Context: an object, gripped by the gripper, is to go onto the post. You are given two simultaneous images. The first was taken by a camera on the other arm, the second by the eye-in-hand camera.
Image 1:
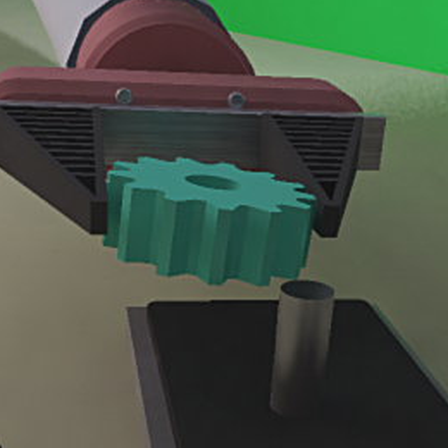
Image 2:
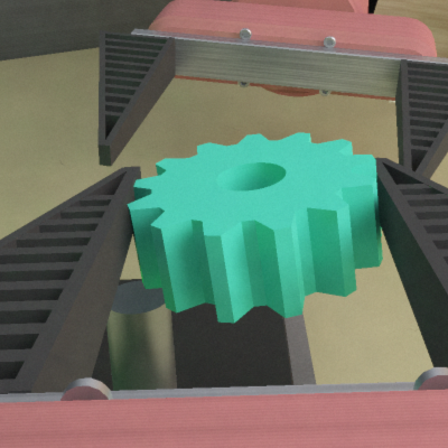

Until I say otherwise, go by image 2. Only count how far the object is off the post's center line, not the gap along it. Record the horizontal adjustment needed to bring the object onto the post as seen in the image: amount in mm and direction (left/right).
26 mm left
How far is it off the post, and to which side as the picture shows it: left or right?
26 mm to the right
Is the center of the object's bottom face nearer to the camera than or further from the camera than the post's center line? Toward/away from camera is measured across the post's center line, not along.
Nearer
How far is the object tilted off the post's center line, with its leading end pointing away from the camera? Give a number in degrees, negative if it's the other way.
1
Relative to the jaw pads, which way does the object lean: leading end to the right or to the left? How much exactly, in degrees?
Right, 5°
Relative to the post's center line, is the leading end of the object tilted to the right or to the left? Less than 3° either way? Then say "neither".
Right
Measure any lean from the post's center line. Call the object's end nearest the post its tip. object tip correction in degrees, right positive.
-5
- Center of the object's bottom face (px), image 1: [204, 251]
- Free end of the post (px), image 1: [307, 289]
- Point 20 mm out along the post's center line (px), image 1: [315, 211]
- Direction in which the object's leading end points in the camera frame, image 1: [-0.15, 0.90, 0.41]
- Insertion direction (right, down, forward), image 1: [-0.06, 0.89, 0.45]
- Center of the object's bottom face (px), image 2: [261, 252]
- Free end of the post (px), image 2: [137, 296]
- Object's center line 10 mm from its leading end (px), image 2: [255, 207]
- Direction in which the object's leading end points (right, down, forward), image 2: [0.13, 0.94, 0.30]
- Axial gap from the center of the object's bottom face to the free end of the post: 10 mm
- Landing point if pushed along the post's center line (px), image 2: [263, 294]
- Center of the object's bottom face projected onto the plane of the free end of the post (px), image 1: [202, 288]
